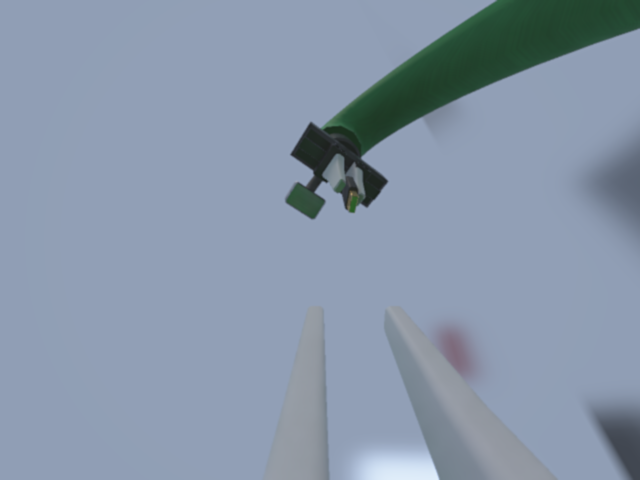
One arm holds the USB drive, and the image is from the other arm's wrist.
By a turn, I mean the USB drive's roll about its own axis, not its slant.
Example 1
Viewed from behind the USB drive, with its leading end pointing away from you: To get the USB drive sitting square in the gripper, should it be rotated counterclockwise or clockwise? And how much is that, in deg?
Counterclockwise, 27°
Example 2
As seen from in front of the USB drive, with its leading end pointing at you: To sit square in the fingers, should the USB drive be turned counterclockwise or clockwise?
Clockwise
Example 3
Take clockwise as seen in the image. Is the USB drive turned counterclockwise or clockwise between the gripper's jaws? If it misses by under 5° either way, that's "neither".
Counterclockwise
